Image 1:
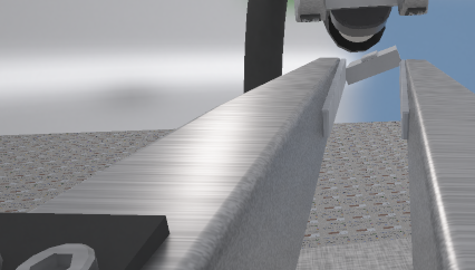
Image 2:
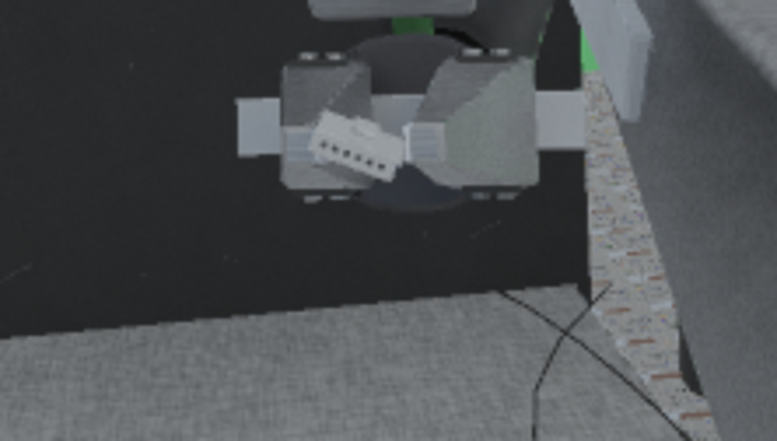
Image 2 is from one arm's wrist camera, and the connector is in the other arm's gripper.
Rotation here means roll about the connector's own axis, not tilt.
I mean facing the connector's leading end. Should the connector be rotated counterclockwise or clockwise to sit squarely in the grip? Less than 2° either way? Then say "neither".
Counterclockwise
